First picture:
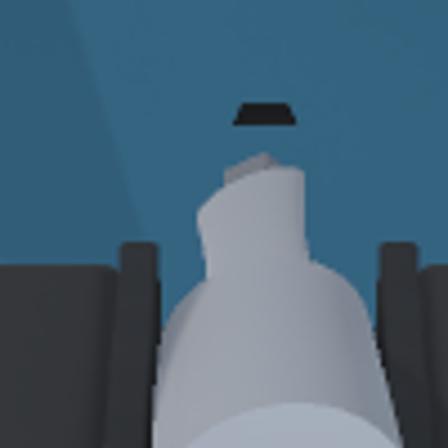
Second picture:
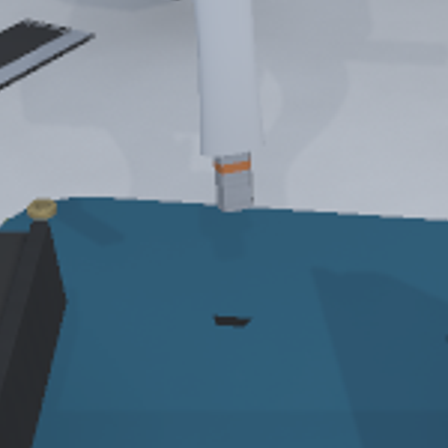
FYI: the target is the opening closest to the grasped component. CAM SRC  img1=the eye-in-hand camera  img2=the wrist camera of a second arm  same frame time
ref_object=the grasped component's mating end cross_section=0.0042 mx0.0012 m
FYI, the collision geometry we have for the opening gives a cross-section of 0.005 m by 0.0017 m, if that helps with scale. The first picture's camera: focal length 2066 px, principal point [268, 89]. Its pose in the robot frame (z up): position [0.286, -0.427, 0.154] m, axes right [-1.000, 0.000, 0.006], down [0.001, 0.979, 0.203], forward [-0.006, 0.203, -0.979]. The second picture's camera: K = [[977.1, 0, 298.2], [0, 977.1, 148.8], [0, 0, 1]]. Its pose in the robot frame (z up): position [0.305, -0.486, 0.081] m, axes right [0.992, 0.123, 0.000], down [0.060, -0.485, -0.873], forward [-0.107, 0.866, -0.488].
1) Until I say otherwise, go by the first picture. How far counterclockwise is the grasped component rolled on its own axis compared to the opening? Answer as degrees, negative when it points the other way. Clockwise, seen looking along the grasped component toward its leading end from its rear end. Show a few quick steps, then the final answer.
Across its leading end, its midline runs from [220, 181] to [275, 156]
Matched to the opening, that would run from [217, 169] to [278, 168]
So it's rolled about 25° counterclockwise
So: 25

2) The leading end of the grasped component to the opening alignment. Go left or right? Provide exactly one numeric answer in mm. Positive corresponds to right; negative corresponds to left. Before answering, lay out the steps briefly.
Leading end at [248, 169], opening at [264, 114]
Gap along the axis ≈ 16.6 mm
Pushed straight in, it lands at [248, 115]
Its miss has a component of 16.0 px left
Scale that way ≈ 13.46 px/mm
Offset = 16.0 / 13.46 = 1.2 mm
So: 1.2
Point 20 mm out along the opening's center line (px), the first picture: [266, 181]
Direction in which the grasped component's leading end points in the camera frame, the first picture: [-0.03, -0.20, 0.98]
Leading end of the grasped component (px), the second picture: [236, 207]
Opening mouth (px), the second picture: [231, 321]
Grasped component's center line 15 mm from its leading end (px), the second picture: [229, 89]
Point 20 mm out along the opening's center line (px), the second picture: [225, 181]
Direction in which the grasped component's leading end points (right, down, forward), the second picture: [0.03, 0.87, 0.49]
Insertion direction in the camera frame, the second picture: [0.00, 0.87, 0.49]
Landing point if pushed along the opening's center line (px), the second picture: [241, 322]
